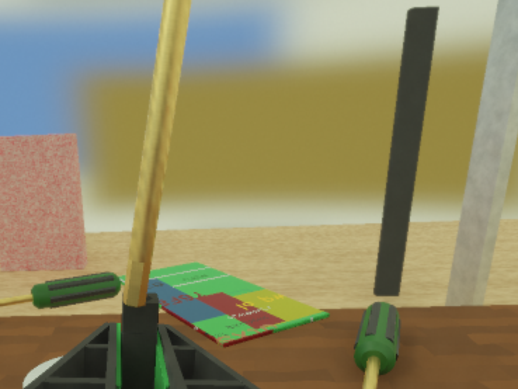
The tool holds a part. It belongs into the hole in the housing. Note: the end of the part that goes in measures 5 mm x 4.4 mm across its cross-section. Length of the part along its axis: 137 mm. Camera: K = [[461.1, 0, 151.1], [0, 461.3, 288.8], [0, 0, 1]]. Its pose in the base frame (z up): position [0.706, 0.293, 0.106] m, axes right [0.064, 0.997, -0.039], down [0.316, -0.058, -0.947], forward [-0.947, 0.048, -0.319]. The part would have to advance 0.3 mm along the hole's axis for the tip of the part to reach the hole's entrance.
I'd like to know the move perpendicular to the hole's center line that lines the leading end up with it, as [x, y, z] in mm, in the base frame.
[-5.6, 1.8, -0.2]

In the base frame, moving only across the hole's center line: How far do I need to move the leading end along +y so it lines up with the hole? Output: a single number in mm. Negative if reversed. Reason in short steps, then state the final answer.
Move right ≈ 1.5 mm, along [0.05, 0.99, -0.09]
Move to the far side ≈ 5.7 mm, along [-1.00, 0.05, -0.02]
y: 1.5 × 0.99 + 5.7 × 0.05 = 1.8 mm
Final answer: 1.8

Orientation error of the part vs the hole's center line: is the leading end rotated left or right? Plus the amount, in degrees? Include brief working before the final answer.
Leading end at (133, 304)
50 mm back along its center line: (170, 51)
If it were straight, that would be at (145, 47)
The difference has a component of 25.1 px right
At about 5.42 px/mm, that's 25.1 / 5.42 = 4.6 mm
Its rear end leans asin(4.6 / 50) = 5° that way, so its leading end points left
Final answer: 5° left

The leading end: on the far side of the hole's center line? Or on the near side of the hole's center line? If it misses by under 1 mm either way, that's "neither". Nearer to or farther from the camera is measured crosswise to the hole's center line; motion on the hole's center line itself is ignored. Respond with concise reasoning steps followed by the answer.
Leading end at (133, 304), hole at (140, 297)
Gap along the axis ≈ 0.3 mm
Pushed straight in, it lands at (133, 305)
Its miss has a component of 8.4 px to the near side
Scale that way ≈ 1.47 px/mm
Offset = 8.4 / 1.47 = 5.7 mm
Final answer: Near side

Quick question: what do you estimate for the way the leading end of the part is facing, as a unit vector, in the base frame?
[0.02, -0.19, -0.98]

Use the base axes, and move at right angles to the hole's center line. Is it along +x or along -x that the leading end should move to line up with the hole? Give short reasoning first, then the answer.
Move right ≈ 1.5 mm, along [0.05, 0.99, -0.09]
Move to the far side ≈ 5.7 mm, along [-1.00, 0.05, -0.02]
x: 1.5 × 0.05 + 5.7 × -1.0 = -5.6 mm
Final answer: -x

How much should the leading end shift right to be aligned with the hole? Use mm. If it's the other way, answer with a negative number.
1.5

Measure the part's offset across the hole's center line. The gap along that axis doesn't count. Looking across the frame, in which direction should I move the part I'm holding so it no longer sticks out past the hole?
To the right.

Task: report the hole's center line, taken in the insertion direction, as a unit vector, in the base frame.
[0.01, -0.10, -1.00]

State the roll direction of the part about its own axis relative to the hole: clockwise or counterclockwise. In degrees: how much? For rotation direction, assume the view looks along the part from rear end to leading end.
Hard to tell from this view: somewhere between 33° clockwise and 4° clockwise. A closer look or another angle would help.

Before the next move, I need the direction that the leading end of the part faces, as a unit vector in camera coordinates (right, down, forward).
[-0.15, 0.95, 0.29]

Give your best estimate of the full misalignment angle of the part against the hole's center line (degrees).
5
